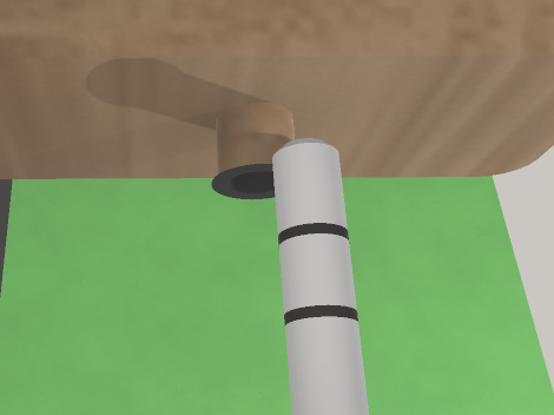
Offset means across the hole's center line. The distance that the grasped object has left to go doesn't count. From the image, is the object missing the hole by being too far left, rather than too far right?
No

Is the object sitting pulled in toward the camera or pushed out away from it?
Pulled in toward the camera, 14 mm.

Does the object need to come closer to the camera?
No.

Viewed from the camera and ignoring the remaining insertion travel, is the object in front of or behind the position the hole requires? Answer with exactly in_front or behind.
in_front
